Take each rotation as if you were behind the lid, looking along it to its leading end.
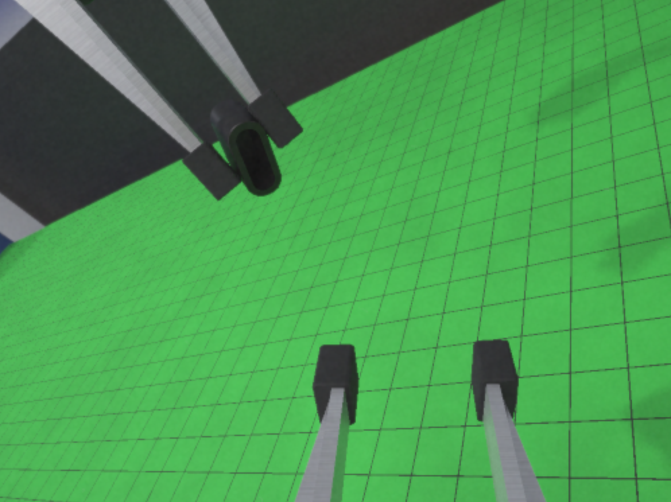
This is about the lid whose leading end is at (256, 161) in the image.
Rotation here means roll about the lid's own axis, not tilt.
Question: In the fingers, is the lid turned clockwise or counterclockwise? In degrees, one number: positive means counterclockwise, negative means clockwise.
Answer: +17.9
